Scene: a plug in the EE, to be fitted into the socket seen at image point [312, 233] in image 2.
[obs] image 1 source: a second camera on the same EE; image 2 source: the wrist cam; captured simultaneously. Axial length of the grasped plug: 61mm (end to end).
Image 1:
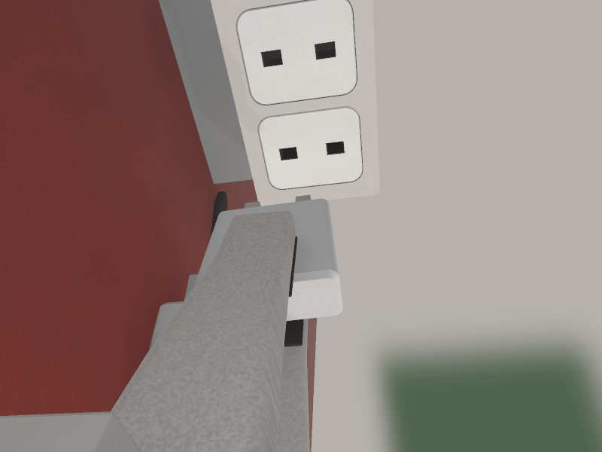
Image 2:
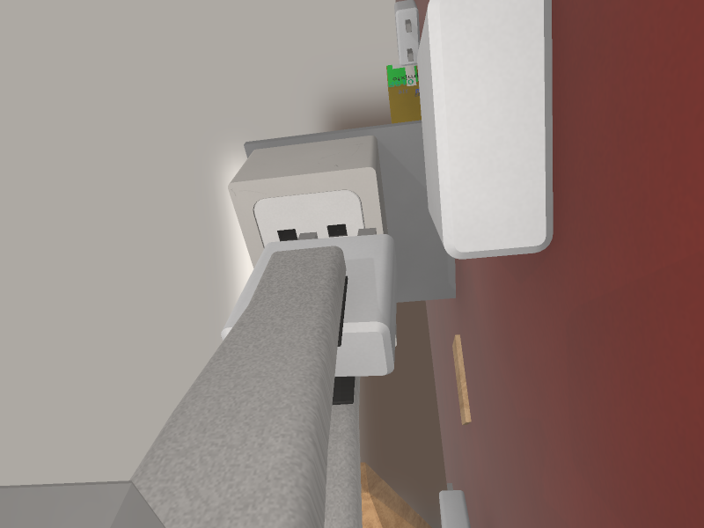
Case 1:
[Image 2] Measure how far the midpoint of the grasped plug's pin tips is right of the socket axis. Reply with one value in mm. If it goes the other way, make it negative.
10.3
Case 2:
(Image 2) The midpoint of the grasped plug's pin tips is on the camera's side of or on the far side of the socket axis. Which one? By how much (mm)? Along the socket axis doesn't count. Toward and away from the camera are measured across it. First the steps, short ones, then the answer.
Image 2: tip at (338, 234), socket at (312, 233)
Image 1: tip at (278, 202), socket at (311, 151)
Let g be the gap along the axis, d the offset away from image 2's camera, and s the offset to the right in image 2
s ≈ 10.3 mm
In image 2 it looks -2.1 mm out along the axis: 0.52 g + 0.86 d - 0.04 s = -2.1
In image 1 it looks 22.4 mm out along the axis: 0.38 g - 0.91 d - 0.18 s = 22.4
Solving: g = 24.2 mm, d = -16.6 mm
Final answer: camera's side, 16.6 mm
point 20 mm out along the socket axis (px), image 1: (310, 169)
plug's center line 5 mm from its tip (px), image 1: (277, 208)
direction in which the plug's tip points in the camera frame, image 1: [-0.01, -0.54, 0.84]
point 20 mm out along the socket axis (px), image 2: (305, 258)
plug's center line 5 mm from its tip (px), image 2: (336, 241)
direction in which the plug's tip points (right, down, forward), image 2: [0.10, -0.55, 0.83]
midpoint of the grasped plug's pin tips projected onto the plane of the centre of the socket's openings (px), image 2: (343, 205)
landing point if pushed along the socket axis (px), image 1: (282, 177)
